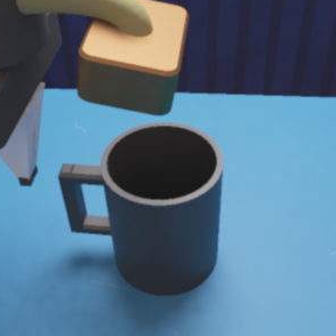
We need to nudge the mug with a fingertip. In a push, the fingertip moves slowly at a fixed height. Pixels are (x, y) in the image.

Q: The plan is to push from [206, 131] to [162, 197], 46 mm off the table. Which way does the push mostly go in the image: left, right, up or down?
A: down

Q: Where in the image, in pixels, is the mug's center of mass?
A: [154, 215]

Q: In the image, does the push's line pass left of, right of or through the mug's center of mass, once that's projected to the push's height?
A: Through it

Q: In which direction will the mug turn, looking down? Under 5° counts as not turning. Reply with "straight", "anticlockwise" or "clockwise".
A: straight
